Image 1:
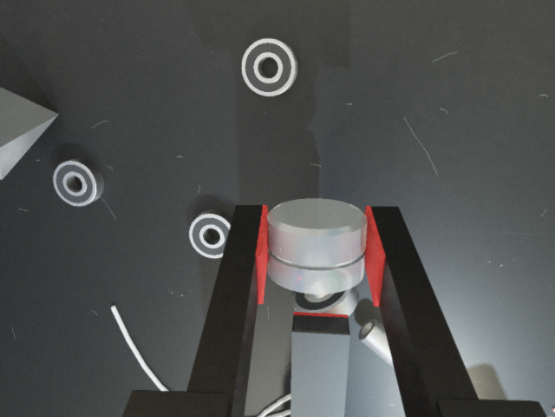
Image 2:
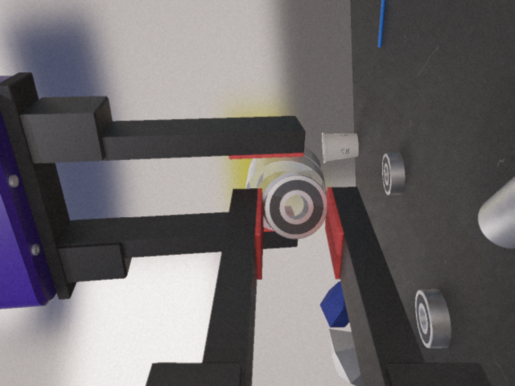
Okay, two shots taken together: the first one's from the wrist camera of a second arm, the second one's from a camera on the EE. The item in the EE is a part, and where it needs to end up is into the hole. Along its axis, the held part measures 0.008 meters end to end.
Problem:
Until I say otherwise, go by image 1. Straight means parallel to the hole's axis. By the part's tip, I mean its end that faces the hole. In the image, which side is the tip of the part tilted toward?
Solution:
Left

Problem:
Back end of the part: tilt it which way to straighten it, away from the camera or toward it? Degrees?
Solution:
Toward the camera, 13°

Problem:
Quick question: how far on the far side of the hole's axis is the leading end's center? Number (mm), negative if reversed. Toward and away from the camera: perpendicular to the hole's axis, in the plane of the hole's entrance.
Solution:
2.9

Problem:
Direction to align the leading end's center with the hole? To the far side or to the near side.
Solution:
near side

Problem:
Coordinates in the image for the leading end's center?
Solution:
(320, 288)

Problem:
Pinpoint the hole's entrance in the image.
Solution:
(315, 269)

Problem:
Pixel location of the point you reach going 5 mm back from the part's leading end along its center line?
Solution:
(325, 297)

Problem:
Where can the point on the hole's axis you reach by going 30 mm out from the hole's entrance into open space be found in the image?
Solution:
(313, 334)

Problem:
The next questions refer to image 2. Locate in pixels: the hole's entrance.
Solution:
(285, 198)

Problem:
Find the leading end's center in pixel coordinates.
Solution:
(292, 204)

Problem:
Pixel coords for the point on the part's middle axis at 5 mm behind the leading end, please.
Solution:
(294, 206)

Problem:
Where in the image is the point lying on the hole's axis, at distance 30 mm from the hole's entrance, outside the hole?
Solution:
(285, 236)

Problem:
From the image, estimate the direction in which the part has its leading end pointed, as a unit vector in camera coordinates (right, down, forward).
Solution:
[-0.14, -0.09, 0.99]

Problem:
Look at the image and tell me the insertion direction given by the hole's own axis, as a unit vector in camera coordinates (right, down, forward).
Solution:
[0.06, -0.48, 0.88]

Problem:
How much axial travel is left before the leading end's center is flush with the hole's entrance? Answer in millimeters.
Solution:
10.2 mm

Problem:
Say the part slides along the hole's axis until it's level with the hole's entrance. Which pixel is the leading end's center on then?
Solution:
(291, 193)

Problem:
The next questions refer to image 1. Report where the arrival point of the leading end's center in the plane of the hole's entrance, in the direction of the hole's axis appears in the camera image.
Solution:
(321, 266)
